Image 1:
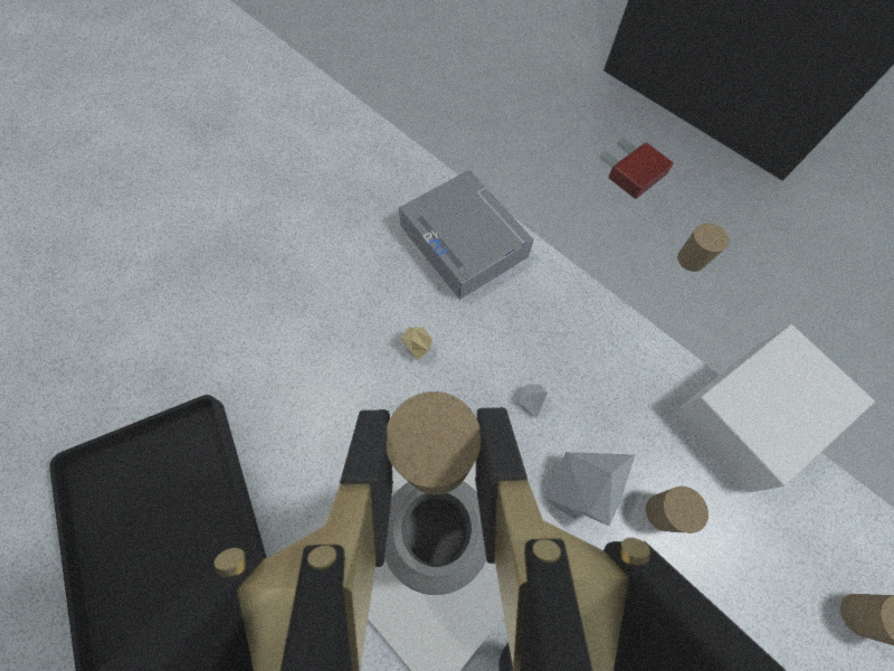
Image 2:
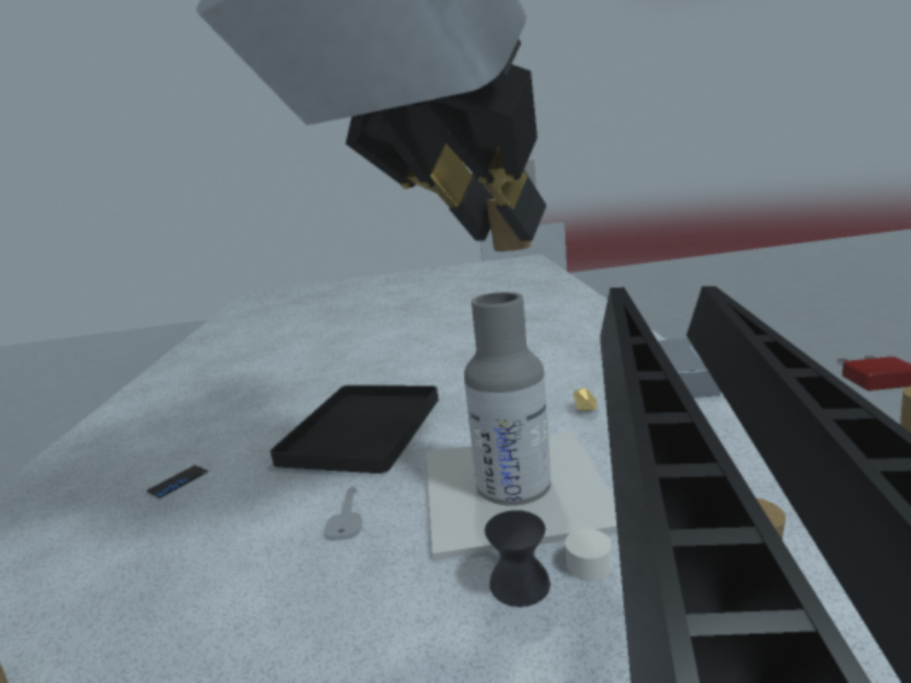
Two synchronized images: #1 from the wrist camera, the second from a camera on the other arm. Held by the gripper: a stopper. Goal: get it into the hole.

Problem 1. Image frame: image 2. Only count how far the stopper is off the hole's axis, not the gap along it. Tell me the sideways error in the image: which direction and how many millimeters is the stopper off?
Right, 11 mm

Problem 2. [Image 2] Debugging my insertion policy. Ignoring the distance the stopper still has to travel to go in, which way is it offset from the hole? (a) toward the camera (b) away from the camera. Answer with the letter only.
b

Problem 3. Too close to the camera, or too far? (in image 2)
Too far.

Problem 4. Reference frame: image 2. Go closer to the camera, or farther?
Closer.
